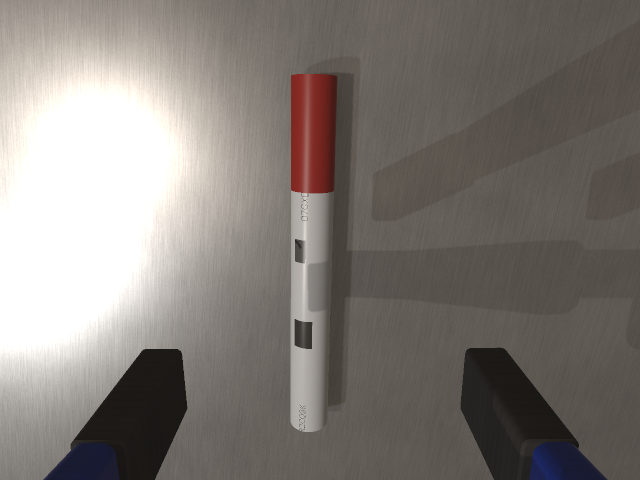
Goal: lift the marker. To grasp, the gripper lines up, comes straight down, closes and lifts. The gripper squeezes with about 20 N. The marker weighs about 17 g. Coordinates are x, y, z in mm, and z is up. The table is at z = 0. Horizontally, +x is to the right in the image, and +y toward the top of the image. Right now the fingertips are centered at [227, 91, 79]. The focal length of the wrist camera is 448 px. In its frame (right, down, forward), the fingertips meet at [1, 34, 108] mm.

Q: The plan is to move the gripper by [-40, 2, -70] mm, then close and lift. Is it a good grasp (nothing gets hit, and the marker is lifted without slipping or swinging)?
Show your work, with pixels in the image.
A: Open fingertips: [136, 273] and [306, 272]
Their height above the table: 8 mm
Way in: a finger hits the marker at [311, 258].
Answer: No.

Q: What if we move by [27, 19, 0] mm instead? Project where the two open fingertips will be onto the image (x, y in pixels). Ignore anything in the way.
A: [294, 308] and [586, 306]
